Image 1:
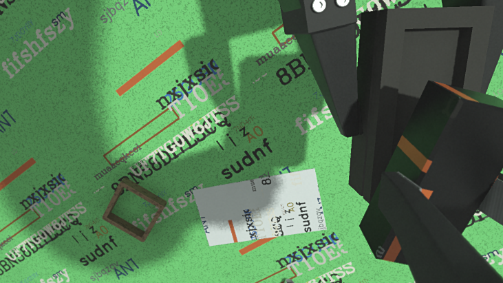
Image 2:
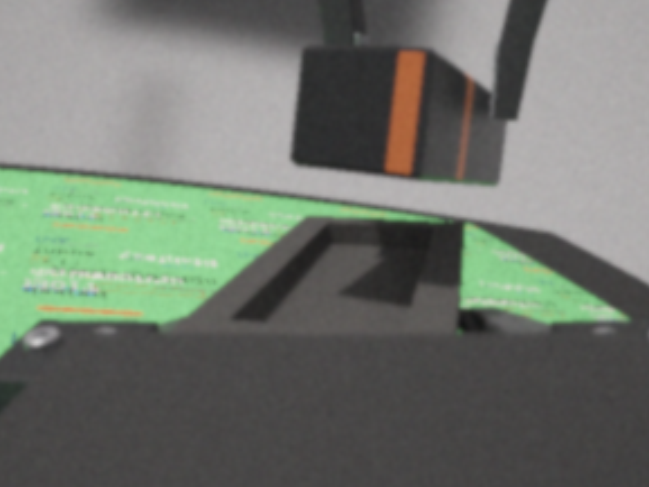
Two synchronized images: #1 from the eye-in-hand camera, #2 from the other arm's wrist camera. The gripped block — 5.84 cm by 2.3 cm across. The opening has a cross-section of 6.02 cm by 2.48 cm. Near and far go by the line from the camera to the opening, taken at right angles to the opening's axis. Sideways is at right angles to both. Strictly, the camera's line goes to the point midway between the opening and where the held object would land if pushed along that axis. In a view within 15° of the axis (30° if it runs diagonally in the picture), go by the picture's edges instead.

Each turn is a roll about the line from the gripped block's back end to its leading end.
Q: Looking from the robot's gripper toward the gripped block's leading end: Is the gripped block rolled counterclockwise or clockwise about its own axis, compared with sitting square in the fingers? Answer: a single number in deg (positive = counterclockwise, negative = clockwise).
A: -13
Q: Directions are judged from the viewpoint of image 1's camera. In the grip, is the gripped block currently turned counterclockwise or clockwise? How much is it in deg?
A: clockwise, 13°
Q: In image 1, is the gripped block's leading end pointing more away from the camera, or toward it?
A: away
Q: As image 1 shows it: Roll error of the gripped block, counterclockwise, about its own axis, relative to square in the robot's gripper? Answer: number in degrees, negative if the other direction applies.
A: -13
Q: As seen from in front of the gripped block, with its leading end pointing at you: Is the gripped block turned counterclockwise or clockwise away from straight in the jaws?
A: counterclockwise
